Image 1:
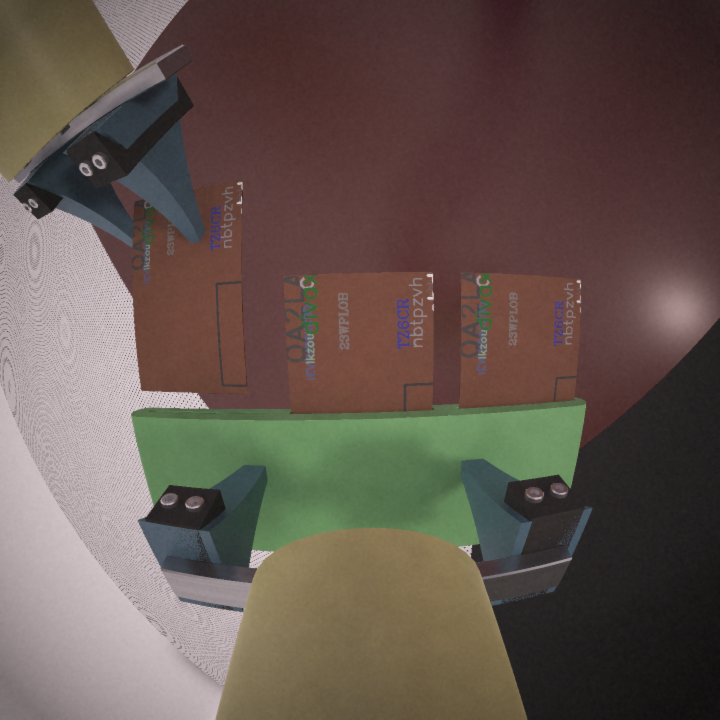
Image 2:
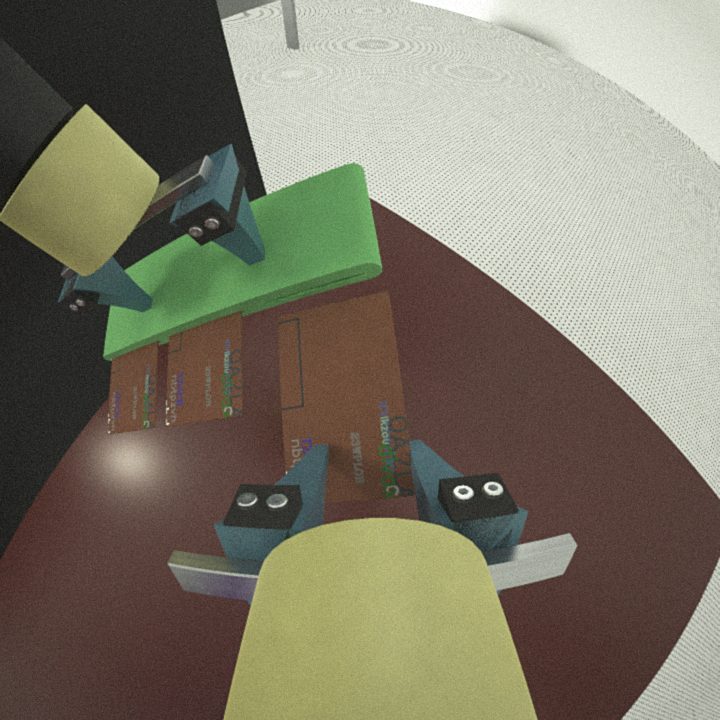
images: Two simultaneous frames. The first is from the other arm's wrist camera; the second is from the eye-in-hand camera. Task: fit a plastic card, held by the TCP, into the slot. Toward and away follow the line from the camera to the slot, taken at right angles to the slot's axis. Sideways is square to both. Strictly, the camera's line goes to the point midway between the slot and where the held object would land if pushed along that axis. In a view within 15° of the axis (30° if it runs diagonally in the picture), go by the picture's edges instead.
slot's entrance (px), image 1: x=203, y=412
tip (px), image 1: x=190, y=392
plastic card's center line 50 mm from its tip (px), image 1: x=182, y=273
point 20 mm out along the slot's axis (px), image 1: x=196, y=364
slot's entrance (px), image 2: x=308, y=290
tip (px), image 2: x=330, y=304
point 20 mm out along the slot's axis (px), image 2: x=310, y=330
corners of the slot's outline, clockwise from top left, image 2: x=259, y=305, x=362, y=274, x=363, y=275, x=261, y=306
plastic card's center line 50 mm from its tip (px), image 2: x=339, y=414
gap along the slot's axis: 6.8 mm
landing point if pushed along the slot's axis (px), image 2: x=329, y=291
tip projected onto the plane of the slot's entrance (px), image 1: x=192, y=407
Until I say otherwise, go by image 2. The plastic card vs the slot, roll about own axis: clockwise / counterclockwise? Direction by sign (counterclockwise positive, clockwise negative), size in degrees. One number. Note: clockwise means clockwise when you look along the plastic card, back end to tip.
-1.7
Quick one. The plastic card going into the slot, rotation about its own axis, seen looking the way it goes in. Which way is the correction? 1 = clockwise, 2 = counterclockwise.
2
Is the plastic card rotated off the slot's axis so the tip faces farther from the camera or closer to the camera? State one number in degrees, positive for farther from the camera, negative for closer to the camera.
-0.4
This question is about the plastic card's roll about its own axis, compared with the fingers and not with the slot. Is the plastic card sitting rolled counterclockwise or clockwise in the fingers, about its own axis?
counterclockwise
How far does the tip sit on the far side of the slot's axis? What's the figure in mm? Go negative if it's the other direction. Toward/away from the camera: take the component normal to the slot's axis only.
2.4
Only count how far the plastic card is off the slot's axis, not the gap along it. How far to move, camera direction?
2.4 mm toward the camera.
